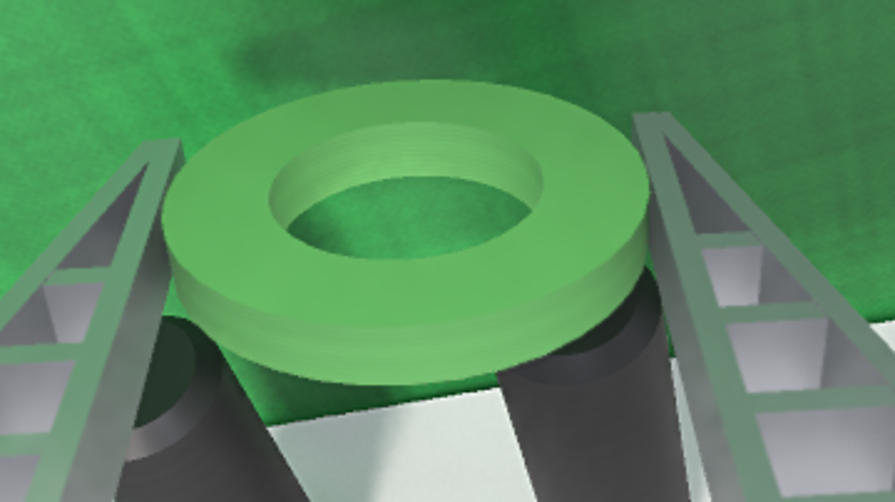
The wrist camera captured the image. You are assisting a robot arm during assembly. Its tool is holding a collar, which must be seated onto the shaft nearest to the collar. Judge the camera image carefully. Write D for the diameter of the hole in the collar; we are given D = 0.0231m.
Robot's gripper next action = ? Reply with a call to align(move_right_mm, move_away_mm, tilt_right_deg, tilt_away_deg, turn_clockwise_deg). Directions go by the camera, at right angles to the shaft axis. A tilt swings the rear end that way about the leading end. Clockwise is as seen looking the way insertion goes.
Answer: align(12.1, 0.4, -12, -15, 0)
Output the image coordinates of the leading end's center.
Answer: [411, 241]
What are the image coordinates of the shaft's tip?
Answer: [567, 297]
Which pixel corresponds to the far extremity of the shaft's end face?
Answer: [550, 246]
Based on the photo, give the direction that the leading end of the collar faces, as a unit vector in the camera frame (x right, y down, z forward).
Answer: [0.04, 0.82, 0.57]
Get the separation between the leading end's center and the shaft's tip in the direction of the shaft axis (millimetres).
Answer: 14.1
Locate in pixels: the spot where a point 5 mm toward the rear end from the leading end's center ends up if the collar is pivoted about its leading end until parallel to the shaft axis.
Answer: [397, 203]
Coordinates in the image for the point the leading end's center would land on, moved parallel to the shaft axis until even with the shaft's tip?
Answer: [445, 336]
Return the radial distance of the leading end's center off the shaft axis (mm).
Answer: 12.1
